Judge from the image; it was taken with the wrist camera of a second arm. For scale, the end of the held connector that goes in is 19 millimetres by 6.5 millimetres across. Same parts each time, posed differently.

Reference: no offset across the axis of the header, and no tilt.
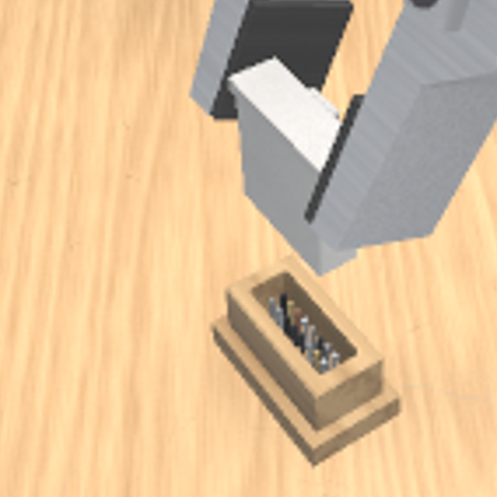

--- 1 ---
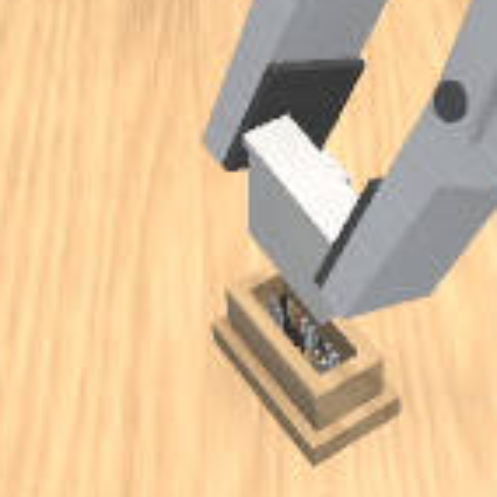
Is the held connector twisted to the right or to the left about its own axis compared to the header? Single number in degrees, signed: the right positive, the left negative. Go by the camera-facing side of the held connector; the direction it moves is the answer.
0
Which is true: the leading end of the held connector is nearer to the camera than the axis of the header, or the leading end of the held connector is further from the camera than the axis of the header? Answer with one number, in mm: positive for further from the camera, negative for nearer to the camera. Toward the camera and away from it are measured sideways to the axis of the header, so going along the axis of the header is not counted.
0.1
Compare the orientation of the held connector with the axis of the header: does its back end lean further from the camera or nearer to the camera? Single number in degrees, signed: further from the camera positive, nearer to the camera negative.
-6
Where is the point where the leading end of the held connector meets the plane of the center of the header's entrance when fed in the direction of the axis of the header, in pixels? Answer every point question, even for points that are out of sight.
[303, 320]
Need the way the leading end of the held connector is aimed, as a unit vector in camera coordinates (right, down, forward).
[-0.12, 0.62, 0.78]

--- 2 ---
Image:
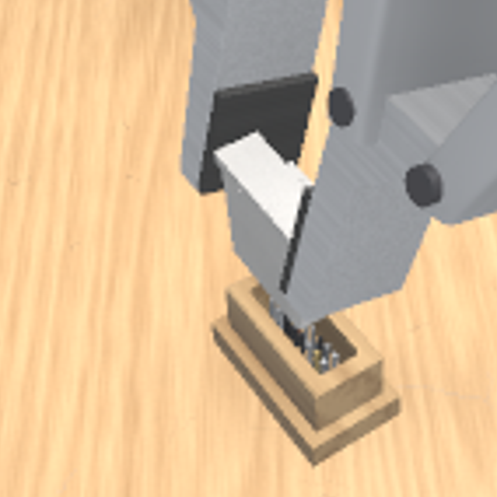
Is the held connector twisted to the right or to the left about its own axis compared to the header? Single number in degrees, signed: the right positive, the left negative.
-1
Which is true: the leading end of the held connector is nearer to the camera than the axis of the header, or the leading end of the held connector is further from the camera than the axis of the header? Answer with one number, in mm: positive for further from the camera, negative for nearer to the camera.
4.9
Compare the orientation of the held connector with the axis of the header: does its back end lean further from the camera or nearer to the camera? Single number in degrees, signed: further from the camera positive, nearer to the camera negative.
-1
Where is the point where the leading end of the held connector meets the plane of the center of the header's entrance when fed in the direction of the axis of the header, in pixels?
[283, 296]
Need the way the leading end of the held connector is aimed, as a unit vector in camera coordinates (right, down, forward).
[-0.02, 0.68, 0.74]

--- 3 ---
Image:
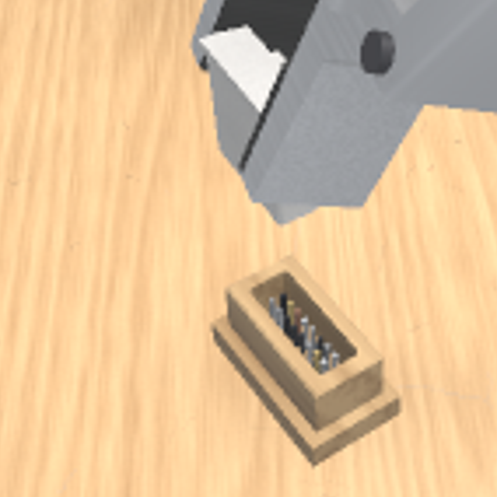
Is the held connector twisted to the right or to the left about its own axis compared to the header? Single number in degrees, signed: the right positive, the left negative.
-3
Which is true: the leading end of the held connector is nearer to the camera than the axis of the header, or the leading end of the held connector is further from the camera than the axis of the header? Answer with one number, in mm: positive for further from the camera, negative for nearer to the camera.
14.1
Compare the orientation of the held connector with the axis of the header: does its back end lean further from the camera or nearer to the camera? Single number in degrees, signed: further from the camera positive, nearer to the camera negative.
-1
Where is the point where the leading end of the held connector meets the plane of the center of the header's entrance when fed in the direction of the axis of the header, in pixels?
[271, 251]
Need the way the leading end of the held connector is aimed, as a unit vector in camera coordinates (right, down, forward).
[-0.03, 0.69, 0.73]

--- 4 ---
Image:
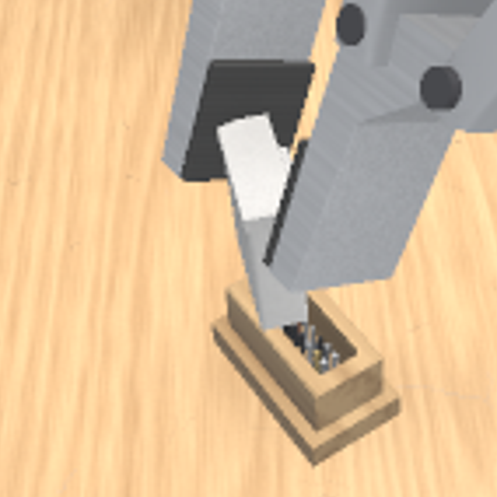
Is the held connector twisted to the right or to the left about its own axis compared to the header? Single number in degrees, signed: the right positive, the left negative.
-21
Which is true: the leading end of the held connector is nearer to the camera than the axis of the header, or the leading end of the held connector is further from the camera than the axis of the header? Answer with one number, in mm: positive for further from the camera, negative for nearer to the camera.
-2.4
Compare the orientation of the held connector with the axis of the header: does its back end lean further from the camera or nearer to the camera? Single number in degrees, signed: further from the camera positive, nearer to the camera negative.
6
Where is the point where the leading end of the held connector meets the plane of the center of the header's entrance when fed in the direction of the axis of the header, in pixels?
[275, 335]
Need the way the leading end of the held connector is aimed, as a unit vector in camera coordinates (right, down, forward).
[0.02, 0.76, 0.65]

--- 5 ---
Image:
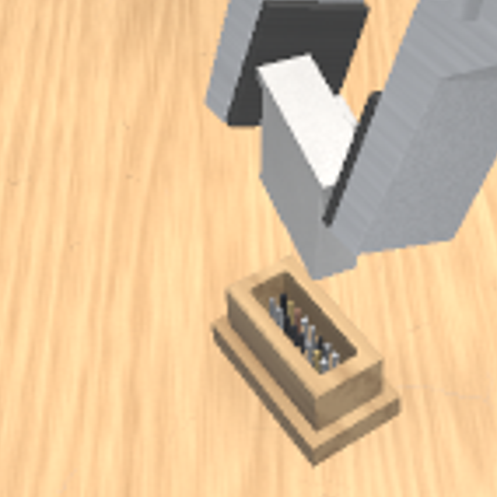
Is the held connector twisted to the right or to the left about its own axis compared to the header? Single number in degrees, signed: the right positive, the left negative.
-11
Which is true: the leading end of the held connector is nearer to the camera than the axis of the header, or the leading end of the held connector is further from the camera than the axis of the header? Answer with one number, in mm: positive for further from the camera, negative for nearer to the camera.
-1.5
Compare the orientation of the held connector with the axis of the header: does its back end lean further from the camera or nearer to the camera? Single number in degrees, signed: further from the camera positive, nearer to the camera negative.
-6
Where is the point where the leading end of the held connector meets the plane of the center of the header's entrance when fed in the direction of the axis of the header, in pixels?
[309, 328]
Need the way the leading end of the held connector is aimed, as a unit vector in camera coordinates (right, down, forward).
[-0.12, 0.62, 0.77]

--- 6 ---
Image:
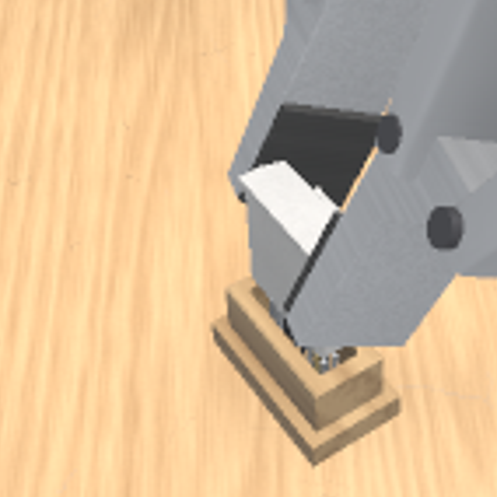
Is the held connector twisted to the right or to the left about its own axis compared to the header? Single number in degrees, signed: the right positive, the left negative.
0
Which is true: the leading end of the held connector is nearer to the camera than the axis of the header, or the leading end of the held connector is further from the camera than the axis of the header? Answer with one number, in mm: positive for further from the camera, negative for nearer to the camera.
0.0
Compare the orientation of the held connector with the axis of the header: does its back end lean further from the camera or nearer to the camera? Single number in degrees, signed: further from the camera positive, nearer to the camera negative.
0
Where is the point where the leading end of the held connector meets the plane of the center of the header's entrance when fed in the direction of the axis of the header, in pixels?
[303, 320]
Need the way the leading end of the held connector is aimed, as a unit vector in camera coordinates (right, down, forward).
[-0.05, 0.69, 0.72]

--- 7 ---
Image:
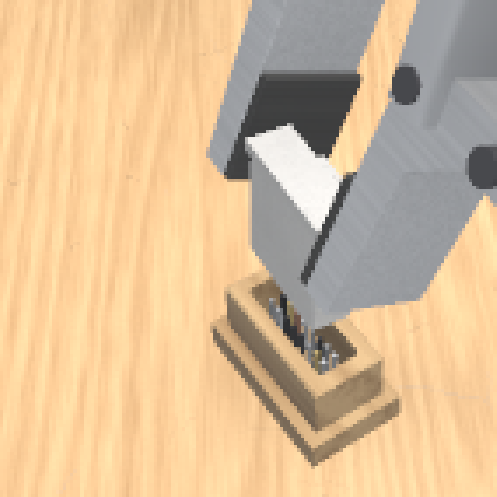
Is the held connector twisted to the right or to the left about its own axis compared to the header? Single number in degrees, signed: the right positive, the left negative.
-5
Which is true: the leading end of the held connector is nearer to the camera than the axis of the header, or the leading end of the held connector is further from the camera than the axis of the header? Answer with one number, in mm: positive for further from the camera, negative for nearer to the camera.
1.8
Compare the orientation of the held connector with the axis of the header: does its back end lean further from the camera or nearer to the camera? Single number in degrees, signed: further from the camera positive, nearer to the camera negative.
2
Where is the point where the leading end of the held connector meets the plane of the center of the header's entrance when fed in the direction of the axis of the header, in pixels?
[300, 311]
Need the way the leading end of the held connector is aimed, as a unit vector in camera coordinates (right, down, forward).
[-0.10, 0.72, 0.69]
